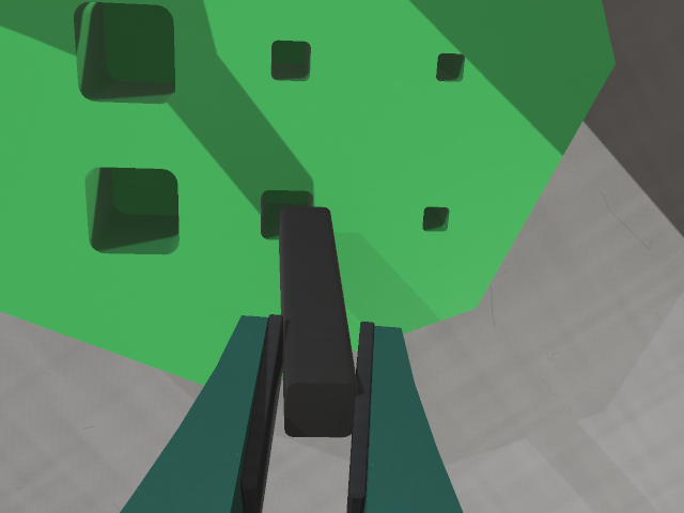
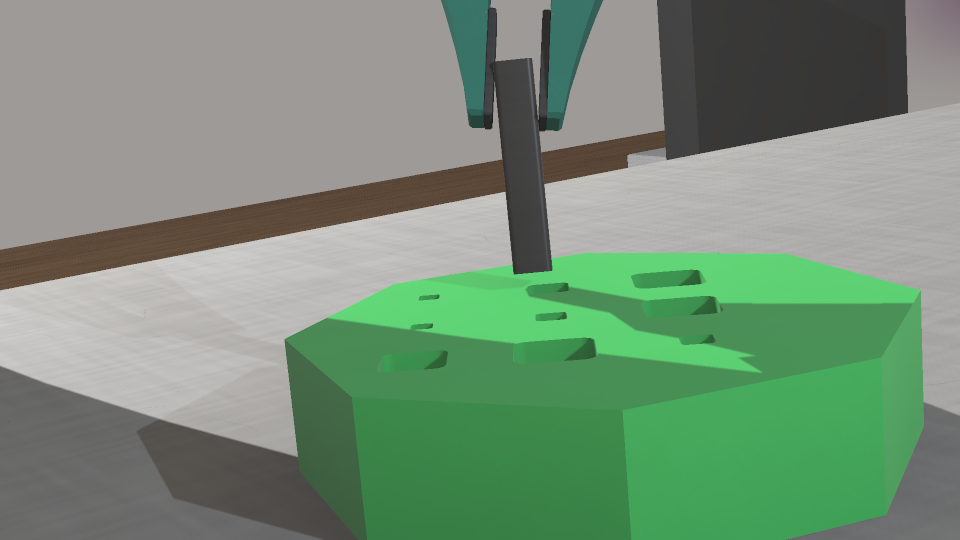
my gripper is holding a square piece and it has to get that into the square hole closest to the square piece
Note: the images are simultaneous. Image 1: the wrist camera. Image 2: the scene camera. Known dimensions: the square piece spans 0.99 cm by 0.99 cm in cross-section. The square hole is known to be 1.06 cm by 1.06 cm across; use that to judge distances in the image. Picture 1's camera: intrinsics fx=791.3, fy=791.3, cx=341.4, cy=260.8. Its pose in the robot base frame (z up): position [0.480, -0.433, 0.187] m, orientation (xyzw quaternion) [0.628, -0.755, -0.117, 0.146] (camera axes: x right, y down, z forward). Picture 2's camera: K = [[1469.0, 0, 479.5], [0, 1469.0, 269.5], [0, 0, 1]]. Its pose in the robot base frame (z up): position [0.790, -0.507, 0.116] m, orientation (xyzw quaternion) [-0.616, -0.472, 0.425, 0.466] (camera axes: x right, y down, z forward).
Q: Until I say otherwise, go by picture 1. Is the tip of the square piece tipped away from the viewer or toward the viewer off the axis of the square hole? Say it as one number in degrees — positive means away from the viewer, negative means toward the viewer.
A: -10
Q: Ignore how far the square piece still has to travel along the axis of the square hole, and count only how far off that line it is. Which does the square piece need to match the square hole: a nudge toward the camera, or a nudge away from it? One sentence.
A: It needs a nudge toward the camera.
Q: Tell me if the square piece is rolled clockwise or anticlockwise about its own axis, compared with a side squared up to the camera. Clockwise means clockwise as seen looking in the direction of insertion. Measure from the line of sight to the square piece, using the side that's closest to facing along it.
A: clockwise
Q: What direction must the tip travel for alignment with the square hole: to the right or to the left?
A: left
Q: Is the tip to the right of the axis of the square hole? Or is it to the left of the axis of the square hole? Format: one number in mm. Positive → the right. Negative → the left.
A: 3
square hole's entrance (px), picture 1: [286, 215]
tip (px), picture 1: [304, 228]
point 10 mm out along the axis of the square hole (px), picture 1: [287, 231]
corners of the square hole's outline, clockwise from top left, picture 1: [261, 189], [313, 191], [312, 240], [260, 239]
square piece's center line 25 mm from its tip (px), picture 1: [310, 297]
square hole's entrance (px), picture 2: [548, 288]
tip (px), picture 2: [533, 271]
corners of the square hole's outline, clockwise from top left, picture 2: [527, 285], [568, 282], [569, 291], [527, 294]
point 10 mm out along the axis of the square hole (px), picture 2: [545, 250]
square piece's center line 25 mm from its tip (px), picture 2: [523, 174]
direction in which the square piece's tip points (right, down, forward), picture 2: [0.10, 0.99, 0.04]
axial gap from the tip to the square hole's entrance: 4 mm
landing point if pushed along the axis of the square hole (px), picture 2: [534, 288]
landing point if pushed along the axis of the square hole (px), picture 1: [304, 222]
